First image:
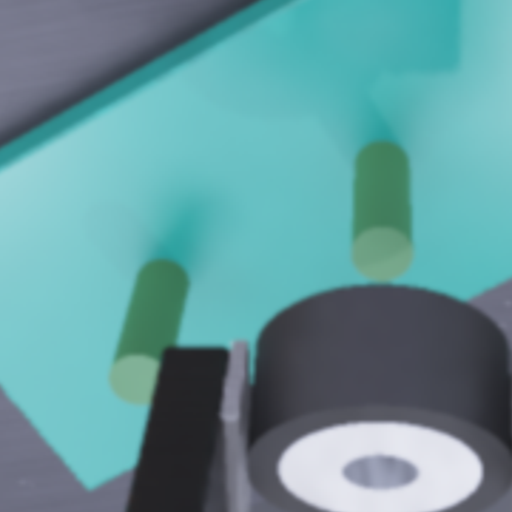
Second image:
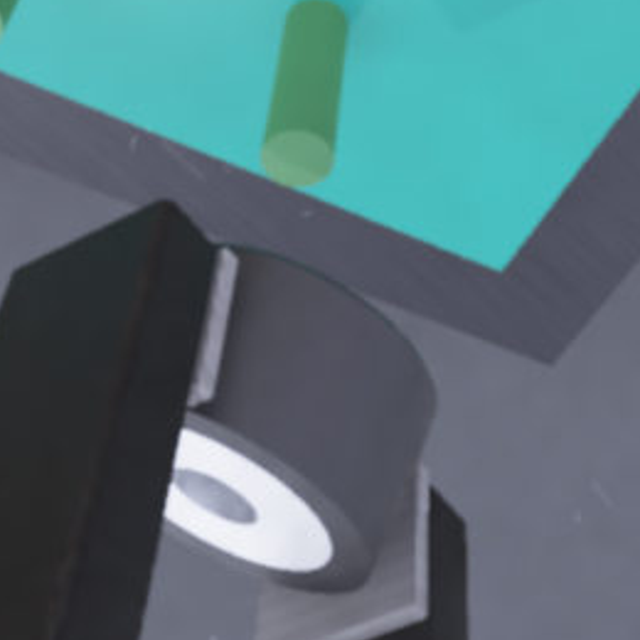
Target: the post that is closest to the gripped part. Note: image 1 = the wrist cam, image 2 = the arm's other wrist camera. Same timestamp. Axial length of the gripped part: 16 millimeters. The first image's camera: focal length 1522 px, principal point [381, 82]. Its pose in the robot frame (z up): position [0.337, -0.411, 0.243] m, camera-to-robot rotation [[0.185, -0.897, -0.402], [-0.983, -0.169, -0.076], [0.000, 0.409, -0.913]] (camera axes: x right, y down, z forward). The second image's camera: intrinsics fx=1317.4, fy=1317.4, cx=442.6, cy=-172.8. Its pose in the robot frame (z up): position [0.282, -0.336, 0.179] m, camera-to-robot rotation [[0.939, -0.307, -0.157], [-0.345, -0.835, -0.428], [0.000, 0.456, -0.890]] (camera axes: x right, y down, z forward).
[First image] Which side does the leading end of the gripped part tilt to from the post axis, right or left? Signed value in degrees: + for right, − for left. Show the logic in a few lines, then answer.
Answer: Leading end at [382, 350]
10 mm back along its center line: [381, 423]
If it were straight, that would be at [382, 398]
The difference has a component of 1.3 px left
At about 8.4 px/mm, that's 1.3 / 8.4 = 0.2 mm
Its tail end leans asin(0.2 / 10) = 1° that way, so its leading end points right
So: 1
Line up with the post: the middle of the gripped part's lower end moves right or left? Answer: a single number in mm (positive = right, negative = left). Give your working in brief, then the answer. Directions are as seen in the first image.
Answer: Leading end at [382, 350], post at [382, 254]
Gap along the axis ≈ 28.5 mm
Pushed straight on, it lands at [382, 235]
Its miss has a component of 0.2 px right
Scale that way ≈ 7.06 px/mm
Offset = 0.2 / 7.06 = 0.0 mm
So: 0.0
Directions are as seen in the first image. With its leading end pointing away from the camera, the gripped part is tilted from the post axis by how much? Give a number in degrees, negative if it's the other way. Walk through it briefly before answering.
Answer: Leading end at [382, 350]
10 mm back along its center line: [381, 423]
If it were straight, that would be at [382, 398]
The difference has a component of 29.1 px away from the camera
At about 6.93 px/mm, that's 29.1 / 6.93 = 4.2 mm
Its tail end leans asin(4.2 / 10) = 25° that way, so its leading end points towards the camera
So: -25
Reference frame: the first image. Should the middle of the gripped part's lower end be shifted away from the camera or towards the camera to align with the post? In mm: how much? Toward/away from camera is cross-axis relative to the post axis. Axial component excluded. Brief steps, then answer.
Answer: The first image: leading end at [382, 350], post at [382, 254]
The second image: leading end at [295, 340], post at [297, 159]
Let g be the gap along the axis, d the offset away from the first image's camera, and s the offset to the right in the first image
s ≈ 0.0 mm
In the first image it looks 11.9 mm out along the axis: 0.51 g + 0.86 d = 11.9
In the second image it looks 2.4 mm across the axis (right is positive): -0.76 d + 0.64 s = 2.4
Solving: g = 28.7 mm, d = -3.2 mm
So: away, 3.2 mm
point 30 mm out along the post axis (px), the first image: [382, 378]
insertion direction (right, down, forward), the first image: [0.00, -0.41, 0.91]
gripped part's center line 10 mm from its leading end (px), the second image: [247, 432]
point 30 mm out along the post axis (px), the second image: [267, 363]
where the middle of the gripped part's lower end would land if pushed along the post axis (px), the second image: [318, 149]
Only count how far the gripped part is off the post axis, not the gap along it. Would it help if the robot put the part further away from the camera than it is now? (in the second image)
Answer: Yes
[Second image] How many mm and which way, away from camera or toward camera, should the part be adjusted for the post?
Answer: 2.0 mm away from the camera.
